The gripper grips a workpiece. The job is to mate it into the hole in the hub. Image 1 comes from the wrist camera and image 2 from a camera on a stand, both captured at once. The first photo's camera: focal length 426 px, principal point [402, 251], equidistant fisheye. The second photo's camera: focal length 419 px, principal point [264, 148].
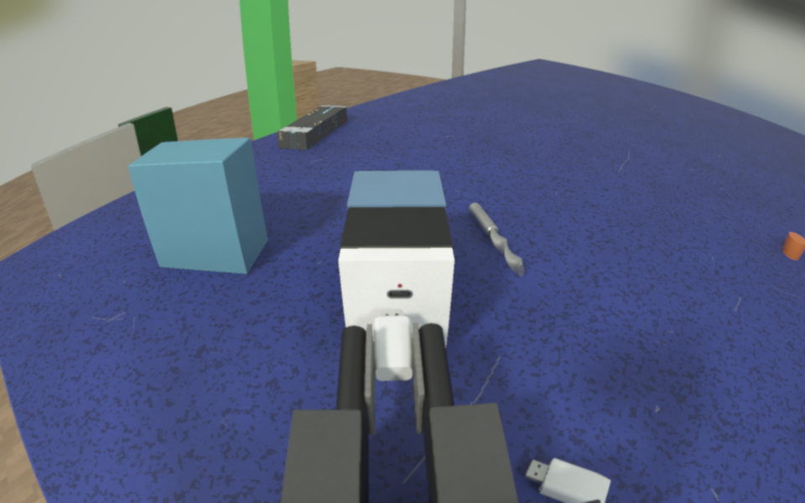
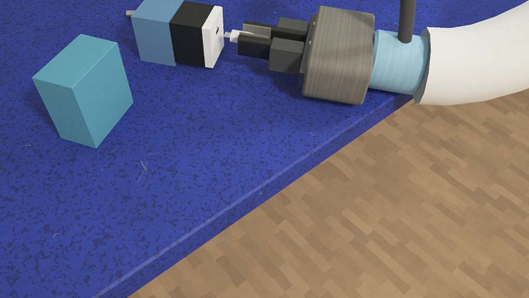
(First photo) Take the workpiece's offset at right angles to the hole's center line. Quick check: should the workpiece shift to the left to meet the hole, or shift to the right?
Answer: It should shift to the right.
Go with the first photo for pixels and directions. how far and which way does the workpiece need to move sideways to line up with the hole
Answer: 3.1 mm right
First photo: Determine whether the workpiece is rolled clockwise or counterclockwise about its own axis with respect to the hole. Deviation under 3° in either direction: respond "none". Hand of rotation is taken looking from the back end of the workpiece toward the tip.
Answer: none
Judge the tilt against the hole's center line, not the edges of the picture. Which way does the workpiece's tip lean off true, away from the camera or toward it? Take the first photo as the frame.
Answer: Toward
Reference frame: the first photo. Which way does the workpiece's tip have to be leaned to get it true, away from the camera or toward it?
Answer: Away
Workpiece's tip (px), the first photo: [391, 311]
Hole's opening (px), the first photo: [399, 294]
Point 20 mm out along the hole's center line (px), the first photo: [400, 329]
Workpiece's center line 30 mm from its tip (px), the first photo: [393, 372]
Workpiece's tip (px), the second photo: [224, 34]
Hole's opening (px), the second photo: [217, 30]
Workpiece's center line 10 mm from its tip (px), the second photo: [234, 36]
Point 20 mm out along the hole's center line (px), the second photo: [235, 33]
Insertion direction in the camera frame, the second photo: [-0.98, -0.18, 0.12]
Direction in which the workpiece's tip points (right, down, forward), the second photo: [-0.98, -0.18, 0.08]
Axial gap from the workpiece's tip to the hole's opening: 9.0 mm
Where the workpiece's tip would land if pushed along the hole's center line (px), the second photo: [216, 33]
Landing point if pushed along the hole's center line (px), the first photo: [392, 296]
